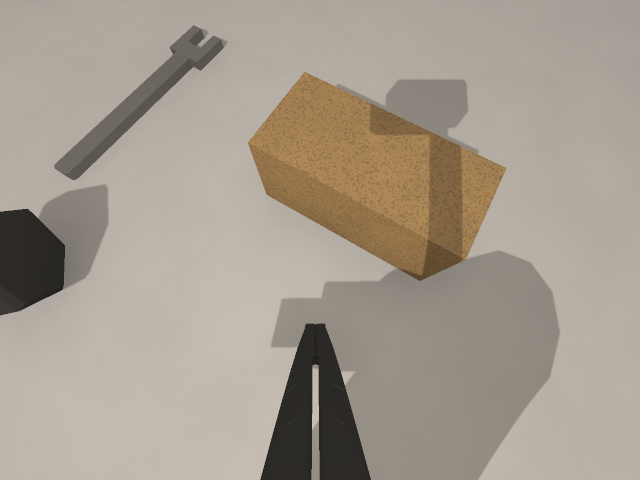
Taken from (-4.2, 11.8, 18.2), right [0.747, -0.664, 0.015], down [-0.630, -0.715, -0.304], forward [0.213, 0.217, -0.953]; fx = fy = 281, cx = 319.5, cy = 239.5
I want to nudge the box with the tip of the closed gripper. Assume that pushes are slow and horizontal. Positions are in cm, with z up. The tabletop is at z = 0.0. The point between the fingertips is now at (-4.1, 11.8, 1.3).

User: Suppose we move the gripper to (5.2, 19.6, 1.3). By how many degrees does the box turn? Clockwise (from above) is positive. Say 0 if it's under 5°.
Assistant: 42

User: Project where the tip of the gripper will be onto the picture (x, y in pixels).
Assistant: (341, 149)

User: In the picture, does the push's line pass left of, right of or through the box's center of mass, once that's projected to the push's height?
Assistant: Left of it
